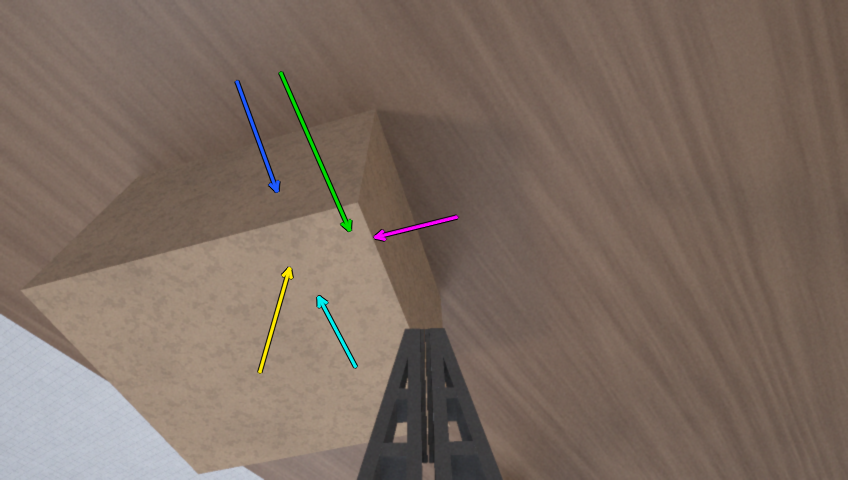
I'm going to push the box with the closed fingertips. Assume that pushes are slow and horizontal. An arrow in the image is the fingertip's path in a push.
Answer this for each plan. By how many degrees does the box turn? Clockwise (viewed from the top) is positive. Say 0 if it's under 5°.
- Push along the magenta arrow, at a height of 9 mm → 0
